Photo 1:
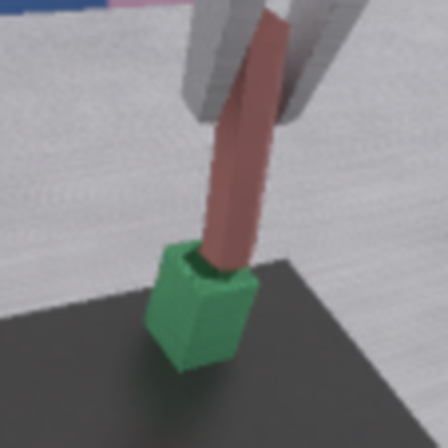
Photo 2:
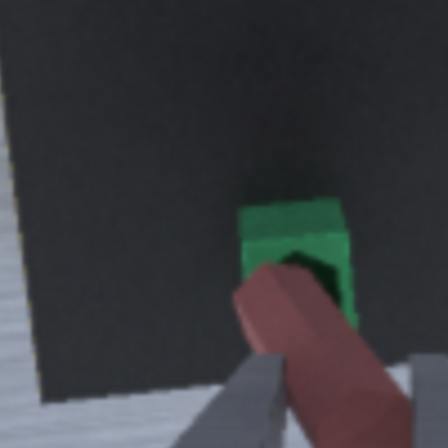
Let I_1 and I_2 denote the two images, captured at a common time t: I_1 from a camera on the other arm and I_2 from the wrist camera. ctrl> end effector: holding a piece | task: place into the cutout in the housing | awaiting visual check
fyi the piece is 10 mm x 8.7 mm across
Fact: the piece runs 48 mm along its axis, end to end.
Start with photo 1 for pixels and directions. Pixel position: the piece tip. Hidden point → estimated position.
[228, 251]
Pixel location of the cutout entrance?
[212, 262]
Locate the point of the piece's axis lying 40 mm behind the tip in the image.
[253, 69]
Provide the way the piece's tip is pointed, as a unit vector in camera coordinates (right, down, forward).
[-0.25, 0.61, 0.75]
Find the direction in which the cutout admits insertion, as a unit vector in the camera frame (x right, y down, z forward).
[-0.36, 0.64, 0.67]
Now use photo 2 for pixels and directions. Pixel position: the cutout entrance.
[300, 296]
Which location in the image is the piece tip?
[276, 302]
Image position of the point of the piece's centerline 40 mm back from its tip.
[349, 410]
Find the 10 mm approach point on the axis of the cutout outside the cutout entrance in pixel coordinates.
[303, 318]
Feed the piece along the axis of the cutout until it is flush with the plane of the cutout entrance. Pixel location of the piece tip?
[276, 298]
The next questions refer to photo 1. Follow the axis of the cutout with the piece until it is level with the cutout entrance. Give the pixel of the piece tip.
[225, 260]
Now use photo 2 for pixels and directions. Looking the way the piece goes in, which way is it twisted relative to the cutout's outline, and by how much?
Counterclockwise, 12°
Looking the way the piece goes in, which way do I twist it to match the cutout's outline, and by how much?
Clockwise, 12°
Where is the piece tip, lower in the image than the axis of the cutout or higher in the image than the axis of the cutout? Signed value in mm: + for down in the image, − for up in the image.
0
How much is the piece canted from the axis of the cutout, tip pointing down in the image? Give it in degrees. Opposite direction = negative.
0
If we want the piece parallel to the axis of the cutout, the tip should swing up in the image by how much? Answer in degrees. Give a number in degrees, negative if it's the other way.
0
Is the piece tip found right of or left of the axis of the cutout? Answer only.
left
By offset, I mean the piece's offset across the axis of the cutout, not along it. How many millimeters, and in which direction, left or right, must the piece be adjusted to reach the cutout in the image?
3 mm, right
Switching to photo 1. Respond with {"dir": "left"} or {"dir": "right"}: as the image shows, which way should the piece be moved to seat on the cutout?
{"dir": "left"}
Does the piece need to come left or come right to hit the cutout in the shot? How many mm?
Left, 2 mm
